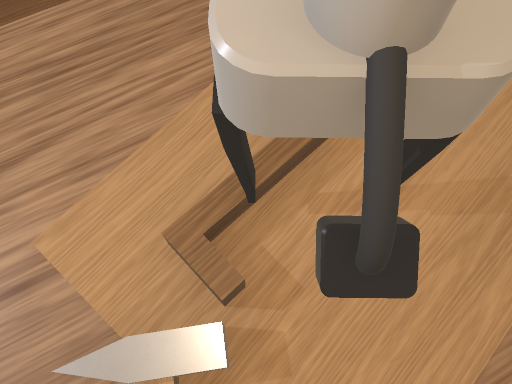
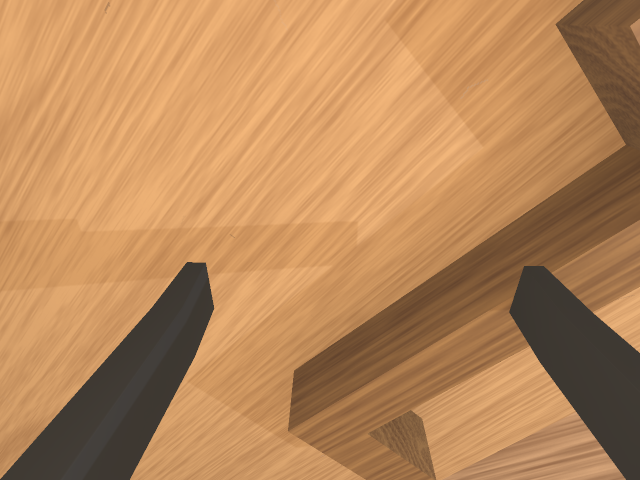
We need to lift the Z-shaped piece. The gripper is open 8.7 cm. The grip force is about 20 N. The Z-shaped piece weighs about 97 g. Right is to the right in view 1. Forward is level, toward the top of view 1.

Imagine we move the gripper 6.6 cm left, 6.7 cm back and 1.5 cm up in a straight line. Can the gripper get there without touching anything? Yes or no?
Yes
